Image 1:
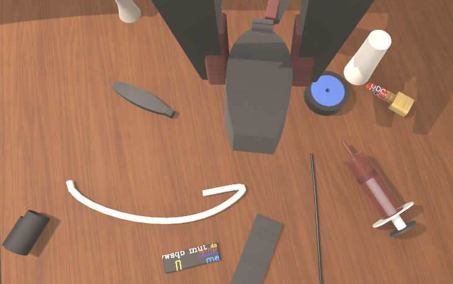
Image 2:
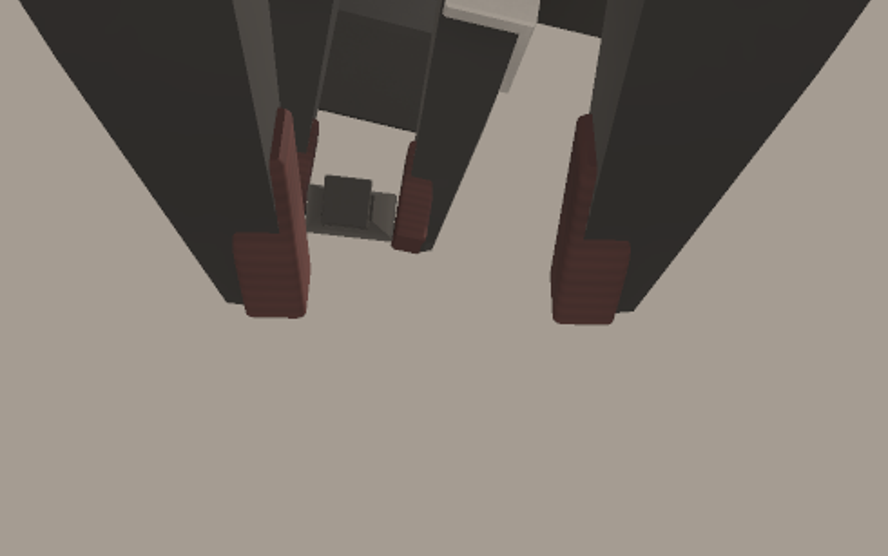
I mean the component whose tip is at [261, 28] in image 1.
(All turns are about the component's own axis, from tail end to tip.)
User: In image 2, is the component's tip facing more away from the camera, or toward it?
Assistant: toward
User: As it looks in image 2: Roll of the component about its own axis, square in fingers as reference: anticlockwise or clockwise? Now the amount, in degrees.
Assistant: anticlockwise, 5 deg
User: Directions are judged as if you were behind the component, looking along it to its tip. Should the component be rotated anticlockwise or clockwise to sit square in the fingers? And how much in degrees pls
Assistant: anticlockwise, 5 deg
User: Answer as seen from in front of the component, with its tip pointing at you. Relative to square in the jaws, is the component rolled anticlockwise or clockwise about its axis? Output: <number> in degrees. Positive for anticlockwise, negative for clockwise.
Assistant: 5
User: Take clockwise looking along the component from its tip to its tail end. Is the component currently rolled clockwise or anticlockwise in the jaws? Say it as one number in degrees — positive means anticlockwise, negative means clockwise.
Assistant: 5
